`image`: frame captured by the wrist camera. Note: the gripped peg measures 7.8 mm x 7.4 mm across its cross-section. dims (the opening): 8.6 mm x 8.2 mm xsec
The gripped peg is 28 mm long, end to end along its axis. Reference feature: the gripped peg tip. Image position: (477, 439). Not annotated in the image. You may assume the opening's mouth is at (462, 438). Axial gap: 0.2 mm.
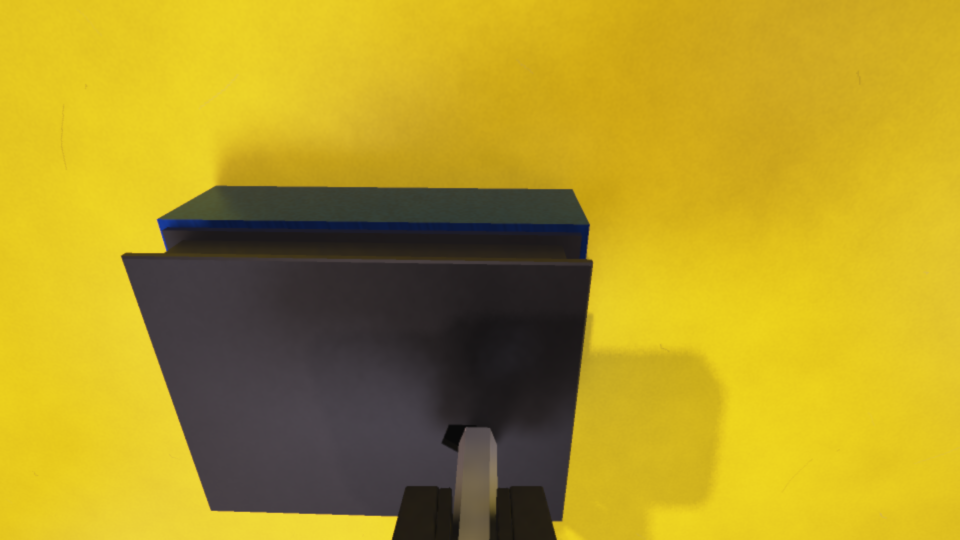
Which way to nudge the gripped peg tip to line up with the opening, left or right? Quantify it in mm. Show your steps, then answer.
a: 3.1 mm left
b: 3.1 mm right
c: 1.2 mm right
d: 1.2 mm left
Tip at (477, 439), opening at (462, 438)
Gap along the axis ≈ 0.2 mm
Pushed straight in, it lands at (477, 439)
Its miss has a component of 15.3 px right
Scale that way ≈ 4.92 px/mm
Offset = 15.3 / 4.92 = 3.1 mm
So: a

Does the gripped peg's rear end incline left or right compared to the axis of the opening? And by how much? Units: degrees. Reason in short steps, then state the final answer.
Tip at (477, 439)
20 mm back along its center line: (474, 531)
If it were straight, that would be at (474, 531)
The difference has a component of 0.0 px right
At about 6.02 px/mm, that's 0.0 / 6.02 = 0.0 mm
Its rear end leans asin(0.0 / 20) = 0° that way
So: 0°

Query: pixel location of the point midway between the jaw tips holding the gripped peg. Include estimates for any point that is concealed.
(474, 508)

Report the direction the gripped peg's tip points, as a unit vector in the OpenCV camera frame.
[0.03, -0.44, 0.90]
